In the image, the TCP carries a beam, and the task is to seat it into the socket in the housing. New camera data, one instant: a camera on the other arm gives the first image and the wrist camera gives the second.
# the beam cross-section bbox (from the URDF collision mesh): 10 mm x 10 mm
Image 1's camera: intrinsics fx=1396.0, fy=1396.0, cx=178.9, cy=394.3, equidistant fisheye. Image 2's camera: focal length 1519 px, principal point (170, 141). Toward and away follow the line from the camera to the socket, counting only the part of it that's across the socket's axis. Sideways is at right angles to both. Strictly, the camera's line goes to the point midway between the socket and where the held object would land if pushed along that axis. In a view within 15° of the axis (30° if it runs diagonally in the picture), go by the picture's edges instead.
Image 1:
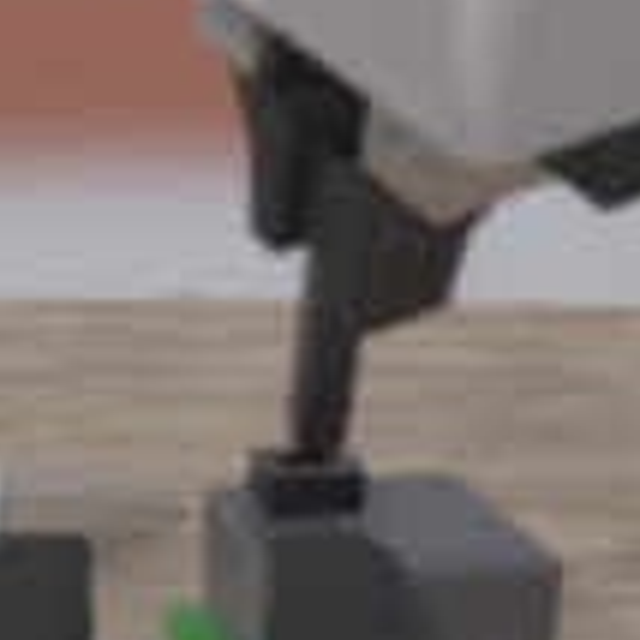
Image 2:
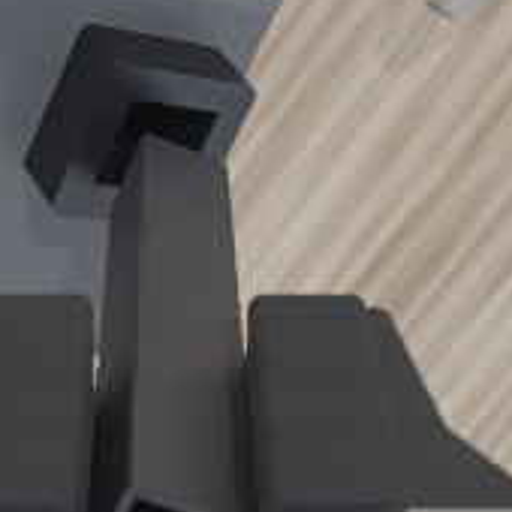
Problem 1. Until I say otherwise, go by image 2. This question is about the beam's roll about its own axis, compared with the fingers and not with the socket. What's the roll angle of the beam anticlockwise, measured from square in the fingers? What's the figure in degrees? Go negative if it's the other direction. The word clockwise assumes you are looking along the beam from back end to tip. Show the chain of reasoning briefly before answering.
Across its tip, its midline runs from (126, 172) to (211, 205)
Square in the fingers, that would run from (122, 188) to (215, 188)
So it's rolled about 23° clockwise
Answer: -23
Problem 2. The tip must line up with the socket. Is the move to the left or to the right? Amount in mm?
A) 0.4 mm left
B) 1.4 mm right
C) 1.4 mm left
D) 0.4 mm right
B
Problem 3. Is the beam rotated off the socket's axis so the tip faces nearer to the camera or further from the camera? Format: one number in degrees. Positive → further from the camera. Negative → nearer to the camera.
26
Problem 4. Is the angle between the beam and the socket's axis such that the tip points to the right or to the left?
Right
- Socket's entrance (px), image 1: (306, 458)
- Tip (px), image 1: (315, 432)
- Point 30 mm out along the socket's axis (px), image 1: (309, 302)
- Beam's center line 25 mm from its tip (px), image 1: (329, 332)
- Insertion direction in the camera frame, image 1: [0.00, 0.97, 0.24]
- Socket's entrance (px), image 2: (155, 150)
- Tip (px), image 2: (169, 188)
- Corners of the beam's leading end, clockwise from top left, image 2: (144, 132), (230, 166), (193, 243), (108, 211)
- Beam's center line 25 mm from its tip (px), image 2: (169, 298)
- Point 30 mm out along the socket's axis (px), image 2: (289, 322)
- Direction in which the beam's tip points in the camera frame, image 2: [0.00, -0.38, 0.93]
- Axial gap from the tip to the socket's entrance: 4.9 mm
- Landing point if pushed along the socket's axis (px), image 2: (150, 163)
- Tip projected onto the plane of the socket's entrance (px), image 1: (314, 457)
